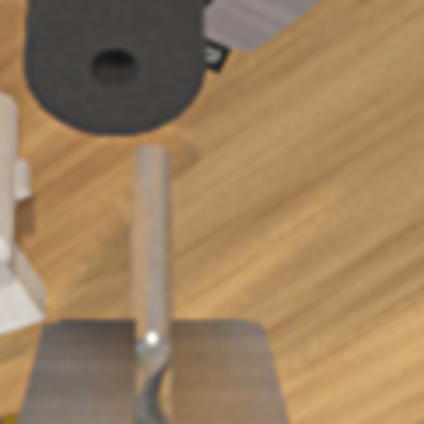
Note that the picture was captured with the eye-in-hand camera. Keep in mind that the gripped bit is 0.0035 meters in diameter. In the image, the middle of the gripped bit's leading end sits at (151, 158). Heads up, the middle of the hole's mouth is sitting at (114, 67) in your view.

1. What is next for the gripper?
Swing the gripped bit's back end 2° away from the viewer, pivoting on its leading end. Move the gripped bit 3.3 mm to the left. Then slide it straight in.
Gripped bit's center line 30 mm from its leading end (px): (152, 415)
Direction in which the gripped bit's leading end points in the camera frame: [0.00, -0.74, 0.68]
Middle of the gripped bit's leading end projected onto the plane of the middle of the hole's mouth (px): (151, 69)
